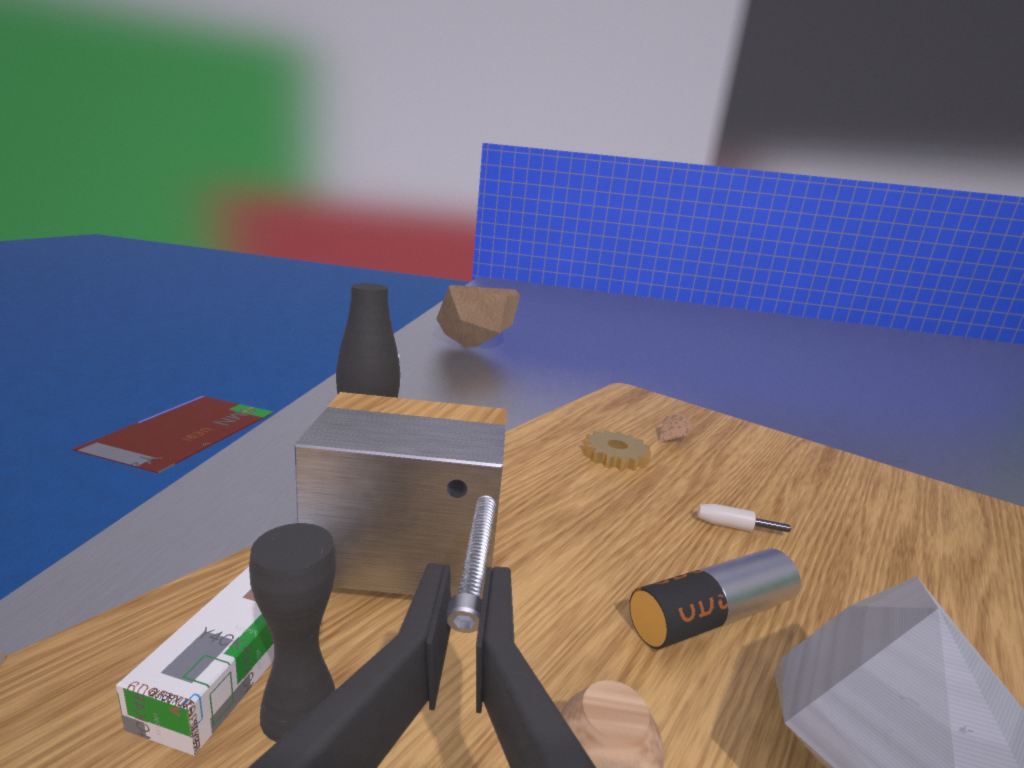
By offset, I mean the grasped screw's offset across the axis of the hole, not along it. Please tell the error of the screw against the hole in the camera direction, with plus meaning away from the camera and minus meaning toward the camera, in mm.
-7 mm

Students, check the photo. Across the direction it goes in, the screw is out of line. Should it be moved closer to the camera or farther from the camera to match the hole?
Farther

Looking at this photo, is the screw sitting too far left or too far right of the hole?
It's sitting too far right.

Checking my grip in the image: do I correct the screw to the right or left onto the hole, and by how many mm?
Left, 10 mm

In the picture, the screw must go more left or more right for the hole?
More left

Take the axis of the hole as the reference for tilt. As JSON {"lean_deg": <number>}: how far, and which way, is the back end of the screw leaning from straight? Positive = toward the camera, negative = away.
{"lean_deg": -11}

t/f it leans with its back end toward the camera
false

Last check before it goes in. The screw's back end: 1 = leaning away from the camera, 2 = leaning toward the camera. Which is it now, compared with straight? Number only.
1

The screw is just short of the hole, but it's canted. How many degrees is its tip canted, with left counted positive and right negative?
-2°

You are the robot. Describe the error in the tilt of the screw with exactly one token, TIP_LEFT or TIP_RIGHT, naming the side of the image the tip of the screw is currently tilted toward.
TIP_RIGHT

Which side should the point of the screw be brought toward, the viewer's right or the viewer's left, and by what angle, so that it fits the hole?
The viewer's left, 2°
